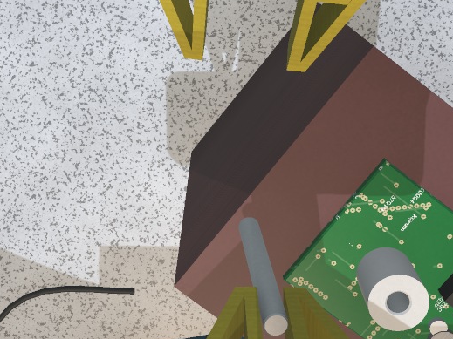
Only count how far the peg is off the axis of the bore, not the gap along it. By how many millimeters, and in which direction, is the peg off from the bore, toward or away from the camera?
30.4 mm toward the camera
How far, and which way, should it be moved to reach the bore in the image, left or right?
25.2 mm right
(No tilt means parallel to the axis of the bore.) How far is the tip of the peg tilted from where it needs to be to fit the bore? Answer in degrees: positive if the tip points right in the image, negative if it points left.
-4°
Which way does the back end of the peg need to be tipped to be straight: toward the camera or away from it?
The back end needs to be tipped toward the camera.
